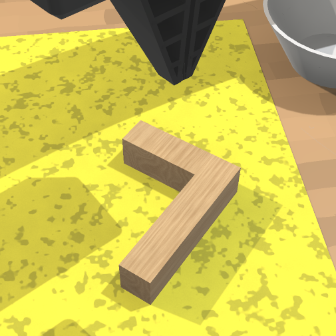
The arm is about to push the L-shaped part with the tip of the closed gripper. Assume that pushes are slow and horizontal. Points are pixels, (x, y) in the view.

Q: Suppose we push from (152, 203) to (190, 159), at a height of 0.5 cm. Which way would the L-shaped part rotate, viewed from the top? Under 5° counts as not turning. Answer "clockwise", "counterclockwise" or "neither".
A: clockwise
